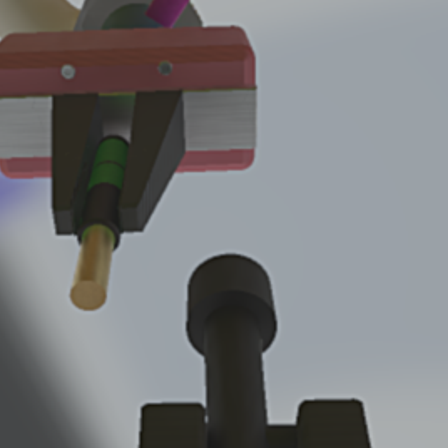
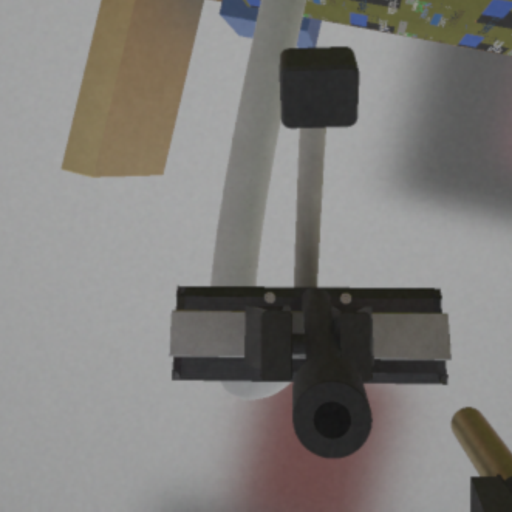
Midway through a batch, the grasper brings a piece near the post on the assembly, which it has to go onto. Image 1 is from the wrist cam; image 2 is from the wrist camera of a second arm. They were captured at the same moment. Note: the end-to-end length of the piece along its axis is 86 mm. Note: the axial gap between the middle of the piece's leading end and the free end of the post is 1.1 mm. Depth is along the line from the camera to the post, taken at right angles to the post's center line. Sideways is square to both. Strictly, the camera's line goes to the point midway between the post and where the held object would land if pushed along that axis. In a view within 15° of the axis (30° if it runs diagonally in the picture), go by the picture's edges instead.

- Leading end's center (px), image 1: [229, 288]
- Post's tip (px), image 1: [88, 296]
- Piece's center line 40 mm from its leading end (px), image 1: [237, 422]
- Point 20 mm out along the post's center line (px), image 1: [77, 354]
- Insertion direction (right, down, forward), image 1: [-0.06, -0.51, 0.86]
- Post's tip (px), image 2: [468, 424]
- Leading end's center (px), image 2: [332, 420]
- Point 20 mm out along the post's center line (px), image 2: [440, 383]
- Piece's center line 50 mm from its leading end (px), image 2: [320, 337]
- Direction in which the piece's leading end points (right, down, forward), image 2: [-0.04, 0.02, -1.00]
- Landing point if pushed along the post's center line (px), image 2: [333, 422]
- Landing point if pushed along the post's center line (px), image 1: [228, 286]

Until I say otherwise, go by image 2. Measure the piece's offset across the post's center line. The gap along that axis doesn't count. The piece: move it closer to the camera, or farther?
Farther

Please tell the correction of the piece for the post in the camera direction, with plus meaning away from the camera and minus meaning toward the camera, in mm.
+13.6 mm

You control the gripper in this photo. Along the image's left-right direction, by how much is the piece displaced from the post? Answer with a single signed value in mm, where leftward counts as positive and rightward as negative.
+27.7 mm

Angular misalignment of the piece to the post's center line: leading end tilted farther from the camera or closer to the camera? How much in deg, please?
Closer, 1°

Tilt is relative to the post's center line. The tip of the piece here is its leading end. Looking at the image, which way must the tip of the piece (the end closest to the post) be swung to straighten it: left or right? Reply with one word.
right

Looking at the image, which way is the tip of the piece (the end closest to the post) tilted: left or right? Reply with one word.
left

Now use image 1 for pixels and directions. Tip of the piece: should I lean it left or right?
Left.

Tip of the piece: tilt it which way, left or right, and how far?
3° to the left
